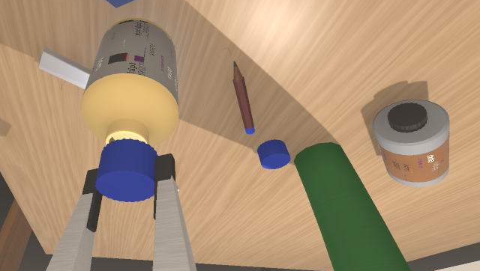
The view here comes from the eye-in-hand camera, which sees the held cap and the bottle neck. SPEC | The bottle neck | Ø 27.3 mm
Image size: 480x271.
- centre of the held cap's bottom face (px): [130, 157]
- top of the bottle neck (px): [126, 145]
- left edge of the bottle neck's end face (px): [105, 142]
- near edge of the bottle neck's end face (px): [128, 131]
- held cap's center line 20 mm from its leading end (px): [127, 185]
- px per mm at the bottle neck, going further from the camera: 1.0
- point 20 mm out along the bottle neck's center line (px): [123, 172]
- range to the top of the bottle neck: 15.6 cm
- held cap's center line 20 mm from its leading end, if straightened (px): [126, 185]
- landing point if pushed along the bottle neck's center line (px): [131, 148]
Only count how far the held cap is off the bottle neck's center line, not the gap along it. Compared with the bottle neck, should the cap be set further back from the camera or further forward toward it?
Further forward
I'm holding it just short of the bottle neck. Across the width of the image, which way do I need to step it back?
To the left.
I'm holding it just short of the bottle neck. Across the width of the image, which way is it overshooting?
To the right.
